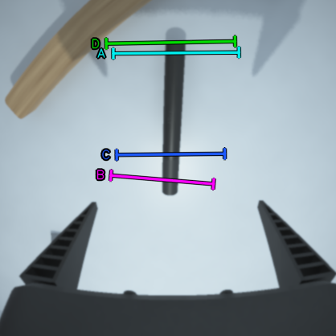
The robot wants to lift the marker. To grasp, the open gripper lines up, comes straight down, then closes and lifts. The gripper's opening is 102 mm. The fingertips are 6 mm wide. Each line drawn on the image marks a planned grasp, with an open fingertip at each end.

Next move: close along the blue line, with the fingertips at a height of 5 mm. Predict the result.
It's held firmly, and lifts cleanly.
